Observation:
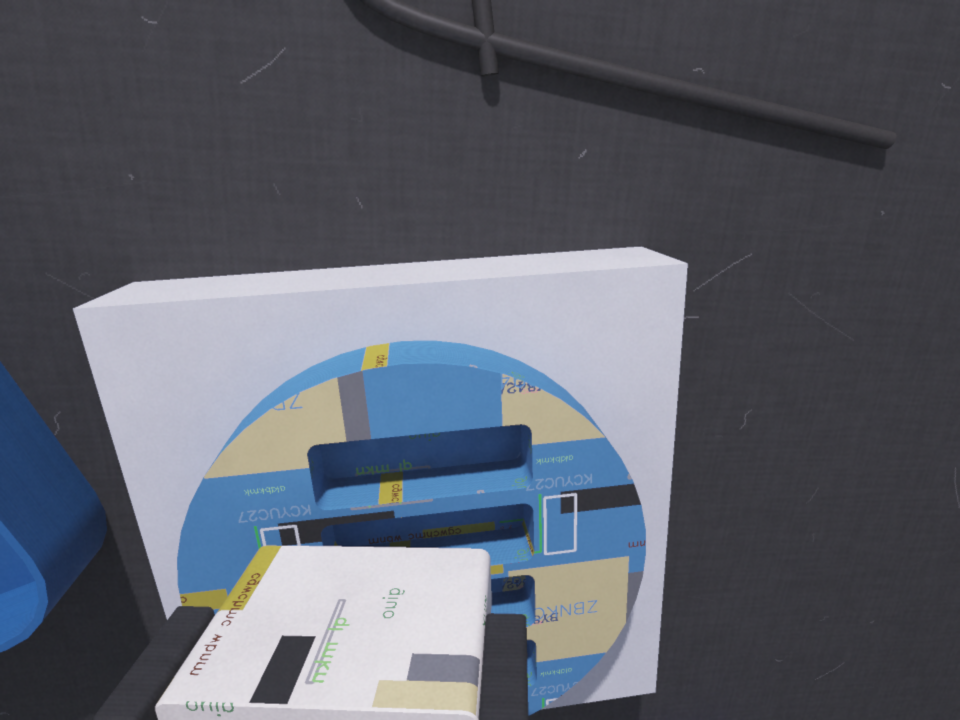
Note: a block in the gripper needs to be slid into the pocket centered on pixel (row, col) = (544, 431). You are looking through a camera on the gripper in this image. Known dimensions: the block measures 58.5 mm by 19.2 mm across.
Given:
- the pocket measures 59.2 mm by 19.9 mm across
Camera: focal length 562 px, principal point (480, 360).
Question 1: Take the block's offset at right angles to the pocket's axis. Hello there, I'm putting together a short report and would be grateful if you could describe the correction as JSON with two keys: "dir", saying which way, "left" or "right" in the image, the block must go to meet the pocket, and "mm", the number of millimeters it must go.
{"dir": "right", "mm": 14.7}
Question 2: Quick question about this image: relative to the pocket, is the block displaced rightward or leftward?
It's displaced leftward.
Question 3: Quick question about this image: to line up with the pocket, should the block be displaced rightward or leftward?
It should be displaced rightward.
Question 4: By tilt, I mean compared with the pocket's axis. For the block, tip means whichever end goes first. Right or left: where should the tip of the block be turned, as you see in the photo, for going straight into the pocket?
left
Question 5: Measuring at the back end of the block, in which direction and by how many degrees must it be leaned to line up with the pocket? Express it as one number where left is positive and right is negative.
-10°
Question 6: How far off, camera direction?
2.0 mm too close to the camera.
